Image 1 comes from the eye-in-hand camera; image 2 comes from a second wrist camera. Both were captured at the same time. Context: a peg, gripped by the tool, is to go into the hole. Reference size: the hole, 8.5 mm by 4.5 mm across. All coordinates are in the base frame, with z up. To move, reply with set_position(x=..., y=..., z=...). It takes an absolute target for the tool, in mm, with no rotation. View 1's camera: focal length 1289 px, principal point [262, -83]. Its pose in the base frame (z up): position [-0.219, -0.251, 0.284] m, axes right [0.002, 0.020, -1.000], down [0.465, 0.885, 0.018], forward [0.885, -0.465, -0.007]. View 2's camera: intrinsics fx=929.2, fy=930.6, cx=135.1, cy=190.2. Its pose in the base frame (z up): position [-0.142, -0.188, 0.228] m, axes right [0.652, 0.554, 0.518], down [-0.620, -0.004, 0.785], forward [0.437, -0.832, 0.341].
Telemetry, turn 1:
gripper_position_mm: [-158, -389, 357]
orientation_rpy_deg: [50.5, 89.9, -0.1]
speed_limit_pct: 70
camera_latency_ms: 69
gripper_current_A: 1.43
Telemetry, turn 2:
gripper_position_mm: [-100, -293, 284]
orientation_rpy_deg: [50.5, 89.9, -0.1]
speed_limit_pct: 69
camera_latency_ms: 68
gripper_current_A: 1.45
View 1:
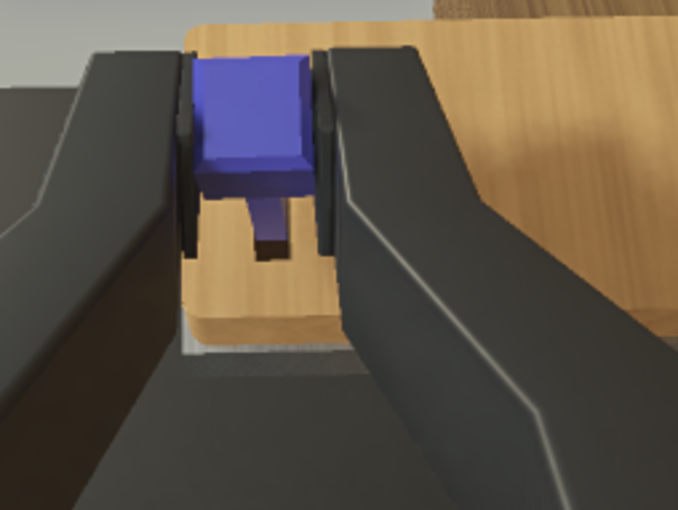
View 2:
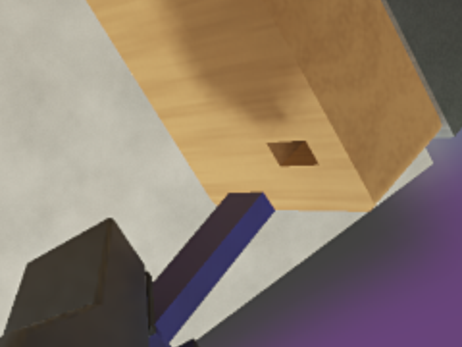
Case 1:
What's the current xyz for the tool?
[-100, -293, 284]
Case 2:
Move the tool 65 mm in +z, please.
set_position(x=-100, y=-293, z=349)
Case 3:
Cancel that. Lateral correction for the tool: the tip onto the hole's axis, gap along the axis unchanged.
set_position(x=-100, y=-294, z=284)
